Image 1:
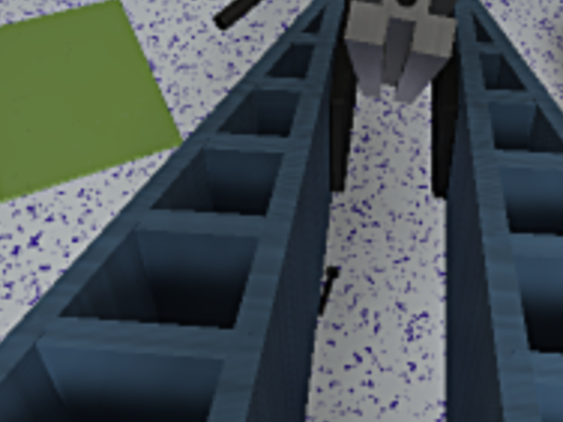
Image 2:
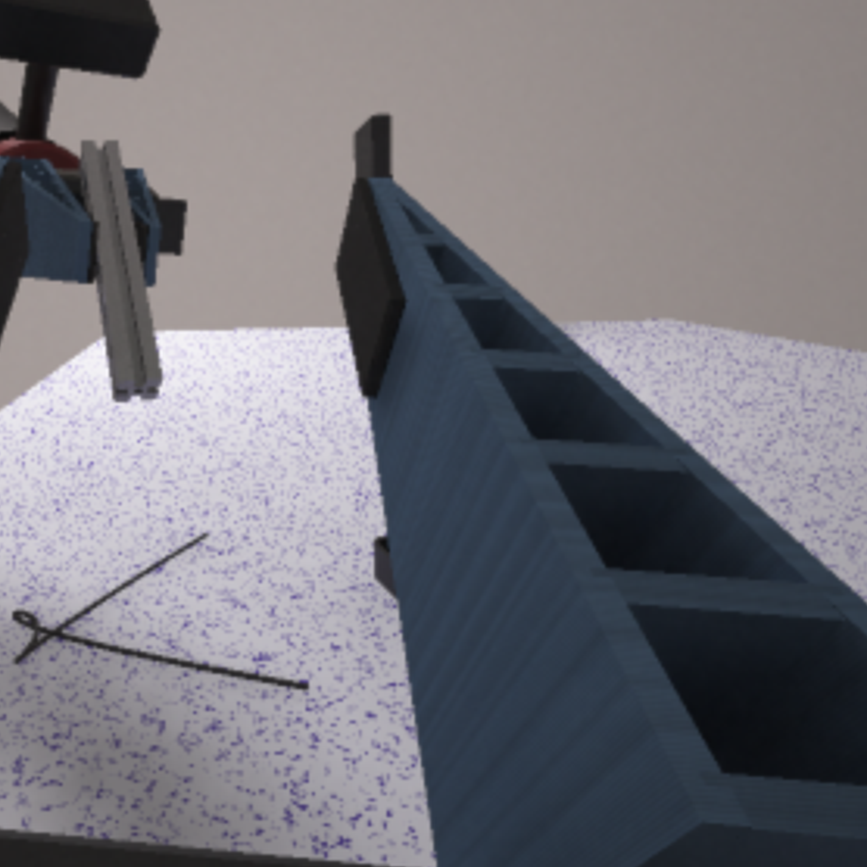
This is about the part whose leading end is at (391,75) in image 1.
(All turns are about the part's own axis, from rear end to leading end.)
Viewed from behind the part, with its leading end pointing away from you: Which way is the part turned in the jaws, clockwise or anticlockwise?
clockwise

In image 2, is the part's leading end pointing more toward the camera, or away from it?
toward

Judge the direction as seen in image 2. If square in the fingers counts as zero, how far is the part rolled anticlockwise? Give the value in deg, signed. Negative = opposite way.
7
